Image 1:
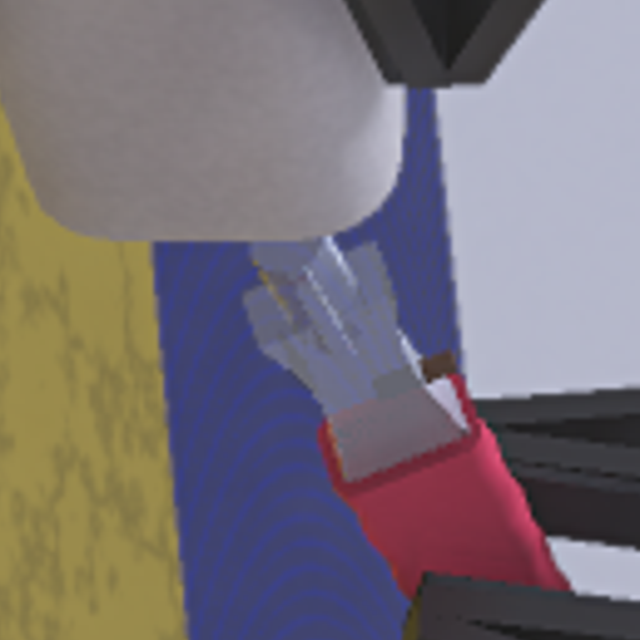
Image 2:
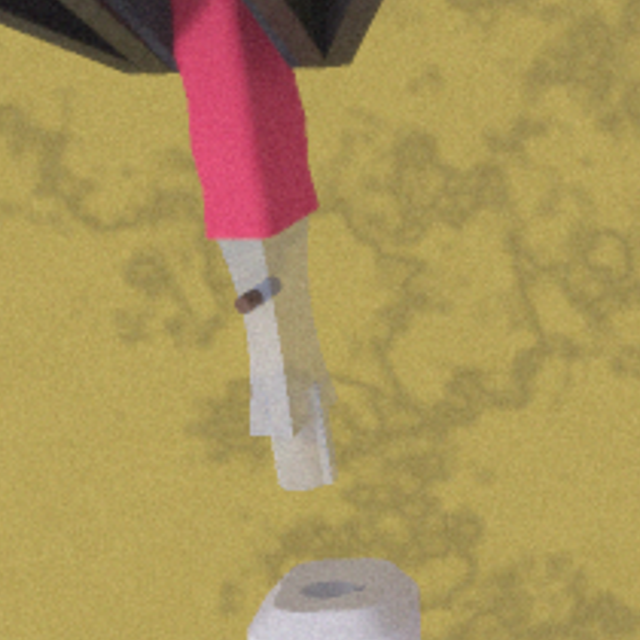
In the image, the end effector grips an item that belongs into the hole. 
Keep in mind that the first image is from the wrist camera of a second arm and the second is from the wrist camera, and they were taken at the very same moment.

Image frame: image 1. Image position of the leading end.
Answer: [286, 241]
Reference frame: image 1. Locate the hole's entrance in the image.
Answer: [253, 154]
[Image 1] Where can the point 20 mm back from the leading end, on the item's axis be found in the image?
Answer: [380, 401]
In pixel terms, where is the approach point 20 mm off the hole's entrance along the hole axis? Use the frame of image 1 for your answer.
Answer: [300, 350]
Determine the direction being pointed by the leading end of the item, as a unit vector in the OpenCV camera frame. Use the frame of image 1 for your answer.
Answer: [-0.20, -0.47, -0.86]
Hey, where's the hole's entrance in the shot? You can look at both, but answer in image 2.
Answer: [328, 589]
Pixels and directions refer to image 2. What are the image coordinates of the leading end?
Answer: [305, 480]
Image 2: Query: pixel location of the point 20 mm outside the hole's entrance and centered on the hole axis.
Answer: [315, 375]
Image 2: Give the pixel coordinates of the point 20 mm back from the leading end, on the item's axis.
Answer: [271, 270]
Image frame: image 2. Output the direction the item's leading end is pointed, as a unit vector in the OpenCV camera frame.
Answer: [0.10, 0.95, 0.30]
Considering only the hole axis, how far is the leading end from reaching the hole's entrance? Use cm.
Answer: 1.04 cm
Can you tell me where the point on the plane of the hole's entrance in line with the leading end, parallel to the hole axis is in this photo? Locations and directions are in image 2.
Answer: [311, 591]
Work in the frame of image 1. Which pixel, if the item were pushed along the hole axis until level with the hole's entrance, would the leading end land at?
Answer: [261, 133]
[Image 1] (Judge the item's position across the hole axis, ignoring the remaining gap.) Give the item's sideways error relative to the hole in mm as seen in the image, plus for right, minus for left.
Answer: +0.7 mm
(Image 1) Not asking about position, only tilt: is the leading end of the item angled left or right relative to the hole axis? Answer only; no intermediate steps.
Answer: left
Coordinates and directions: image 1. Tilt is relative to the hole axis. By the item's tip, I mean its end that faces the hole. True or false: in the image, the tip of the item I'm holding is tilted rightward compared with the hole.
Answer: False
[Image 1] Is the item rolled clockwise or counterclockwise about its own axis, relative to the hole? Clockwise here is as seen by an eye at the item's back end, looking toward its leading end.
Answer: clockwise
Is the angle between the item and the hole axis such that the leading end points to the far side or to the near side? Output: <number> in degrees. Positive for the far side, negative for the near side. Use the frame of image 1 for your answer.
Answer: -1
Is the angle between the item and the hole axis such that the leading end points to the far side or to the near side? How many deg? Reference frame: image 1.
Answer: near side, 1 degree
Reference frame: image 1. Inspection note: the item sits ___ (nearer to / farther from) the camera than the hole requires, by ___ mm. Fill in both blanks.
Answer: Farther from, 1.3 mm
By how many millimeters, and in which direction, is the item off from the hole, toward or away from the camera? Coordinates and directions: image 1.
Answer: 1.3 mm away from the camera
